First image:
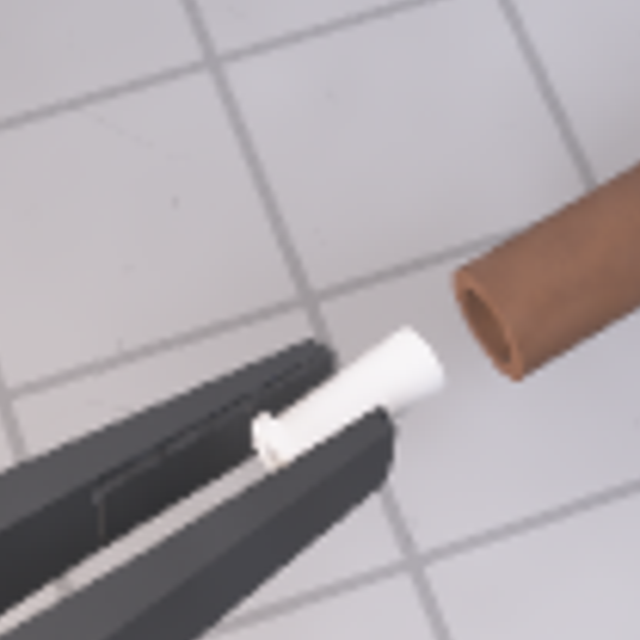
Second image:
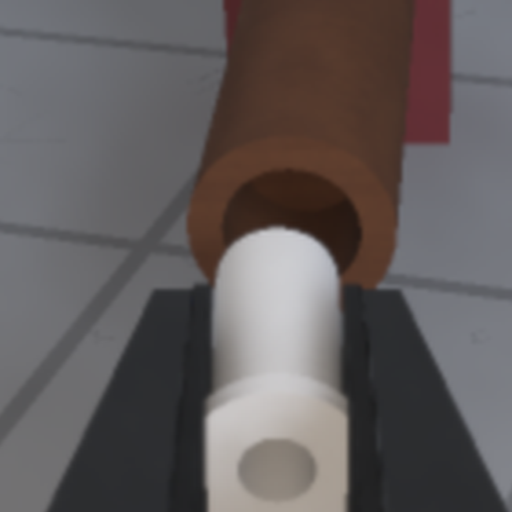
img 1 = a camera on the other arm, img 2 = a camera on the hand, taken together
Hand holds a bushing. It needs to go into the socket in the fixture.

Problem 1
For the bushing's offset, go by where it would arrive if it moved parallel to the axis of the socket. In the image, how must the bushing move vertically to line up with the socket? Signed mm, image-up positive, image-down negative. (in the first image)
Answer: -0.7 mm
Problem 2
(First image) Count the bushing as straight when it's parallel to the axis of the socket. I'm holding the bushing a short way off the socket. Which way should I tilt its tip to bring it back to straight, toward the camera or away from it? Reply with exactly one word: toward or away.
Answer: toward
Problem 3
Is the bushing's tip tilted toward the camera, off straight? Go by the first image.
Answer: No.
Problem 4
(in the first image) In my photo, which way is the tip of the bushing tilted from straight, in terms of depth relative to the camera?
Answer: Away from the camera
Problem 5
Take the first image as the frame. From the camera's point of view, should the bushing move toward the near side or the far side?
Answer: Toward the far side.
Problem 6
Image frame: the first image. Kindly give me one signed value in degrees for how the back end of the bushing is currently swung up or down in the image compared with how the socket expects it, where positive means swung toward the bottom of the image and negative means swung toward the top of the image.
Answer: +4°
